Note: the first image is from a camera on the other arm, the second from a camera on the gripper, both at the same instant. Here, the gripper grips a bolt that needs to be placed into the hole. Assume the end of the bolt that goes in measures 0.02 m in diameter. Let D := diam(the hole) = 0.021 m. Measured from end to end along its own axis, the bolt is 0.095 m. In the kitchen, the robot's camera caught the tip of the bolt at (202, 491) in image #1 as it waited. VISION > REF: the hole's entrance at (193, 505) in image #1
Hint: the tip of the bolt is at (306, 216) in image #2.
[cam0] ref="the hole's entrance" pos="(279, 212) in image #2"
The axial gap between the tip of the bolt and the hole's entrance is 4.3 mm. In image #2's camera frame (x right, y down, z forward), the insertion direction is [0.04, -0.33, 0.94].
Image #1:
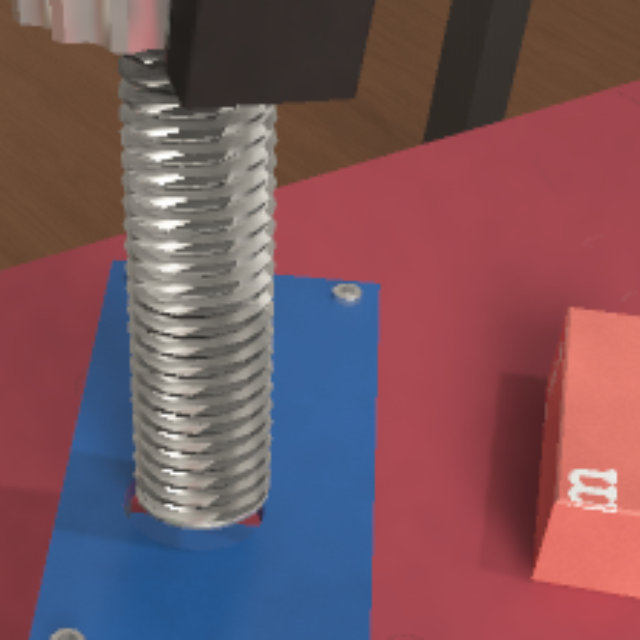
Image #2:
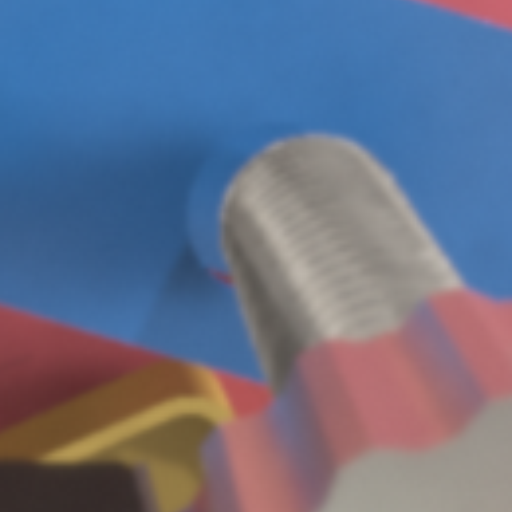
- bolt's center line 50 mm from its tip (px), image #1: (198, 189)
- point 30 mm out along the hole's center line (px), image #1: (215, 337)
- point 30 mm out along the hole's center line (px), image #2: (335, 280)
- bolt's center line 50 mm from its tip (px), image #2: (404, 414)
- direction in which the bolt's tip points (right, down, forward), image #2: [0.06, -0.43, 0.90]
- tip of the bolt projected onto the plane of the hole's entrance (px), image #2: (298, 208)
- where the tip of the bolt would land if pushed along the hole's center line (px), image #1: (199, 514)
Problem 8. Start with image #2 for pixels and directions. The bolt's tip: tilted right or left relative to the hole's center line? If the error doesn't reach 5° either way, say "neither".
neither
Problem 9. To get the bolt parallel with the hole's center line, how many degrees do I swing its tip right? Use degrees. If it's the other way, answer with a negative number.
-1
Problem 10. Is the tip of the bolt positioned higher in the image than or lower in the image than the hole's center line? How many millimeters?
higher, 1 mm
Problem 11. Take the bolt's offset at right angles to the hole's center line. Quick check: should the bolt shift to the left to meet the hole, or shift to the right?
It should shift to the left.
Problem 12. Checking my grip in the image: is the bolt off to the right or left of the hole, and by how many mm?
Right, 2 mm
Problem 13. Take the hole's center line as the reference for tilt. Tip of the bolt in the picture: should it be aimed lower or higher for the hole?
lower
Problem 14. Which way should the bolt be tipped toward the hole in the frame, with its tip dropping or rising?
dropping
